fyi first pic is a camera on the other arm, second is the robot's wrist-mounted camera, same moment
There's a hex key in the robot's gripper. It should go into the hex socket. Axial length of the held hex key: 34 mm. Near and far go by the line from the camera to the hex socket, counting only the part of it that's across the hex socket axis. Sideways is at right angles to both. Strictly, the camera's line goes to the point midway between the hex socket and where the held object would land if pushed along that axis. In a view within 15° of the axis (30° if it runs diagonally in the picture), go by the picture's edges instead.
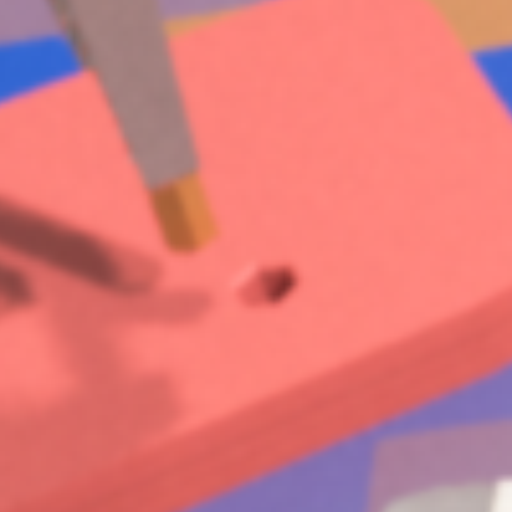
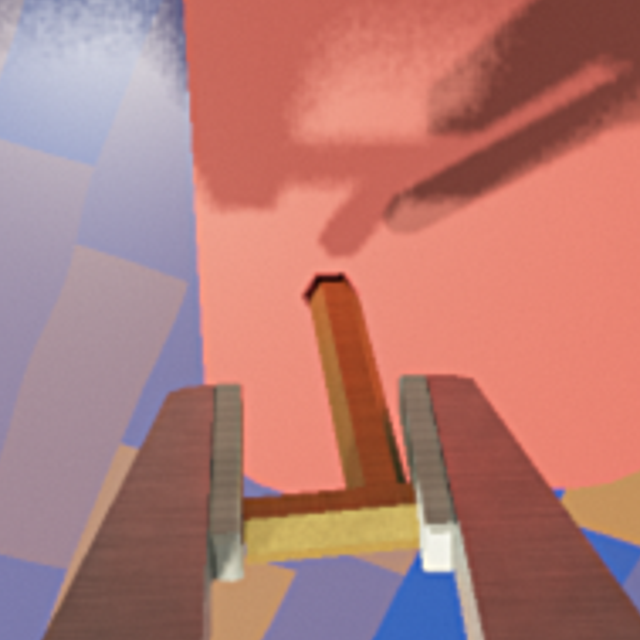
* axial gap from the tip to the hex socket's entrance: 8.0 mm
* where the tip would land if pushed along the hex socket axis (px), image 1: (216, 305)
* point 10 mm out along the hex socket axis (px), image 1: (236, 200)
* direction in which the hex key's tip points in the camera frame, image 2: [-0.09, -0.44, 0.89]

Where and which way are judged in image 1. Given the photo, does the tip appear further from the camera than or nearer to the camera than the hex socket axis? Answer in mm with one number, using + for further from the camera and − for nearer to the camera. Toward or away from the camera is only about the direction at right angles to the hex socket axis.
-0.5
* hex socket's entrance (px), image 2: (331, 295)
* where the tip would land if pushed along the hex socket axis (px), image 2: (329, 257)
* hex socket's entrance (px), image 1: (265, 283)
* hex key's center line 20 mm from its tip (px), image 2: (363, 427)

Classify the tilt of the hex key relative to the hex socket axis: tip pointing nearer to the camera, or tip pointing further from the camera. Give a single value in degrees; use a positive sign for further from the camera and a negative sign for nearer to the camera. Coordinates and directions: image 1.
-4
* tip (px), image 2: (334, 299)
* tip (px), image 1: (192, 239)
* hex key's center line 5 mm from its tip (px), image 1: (176, 194)

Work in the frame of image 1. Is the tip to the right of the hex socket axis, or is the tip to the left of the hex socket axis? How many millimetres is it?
4.5 mm left

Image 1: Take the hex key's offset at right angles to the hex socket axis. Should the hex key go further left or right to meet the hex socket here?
right
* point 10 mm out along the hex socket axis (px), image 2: (336, 350)

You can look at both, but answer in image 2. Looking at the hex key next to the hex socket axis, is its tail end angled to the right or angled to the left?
right

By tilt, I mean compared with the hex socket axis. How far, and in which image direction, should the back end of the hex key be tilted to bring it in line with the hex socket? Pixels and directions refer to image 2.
4° to the left
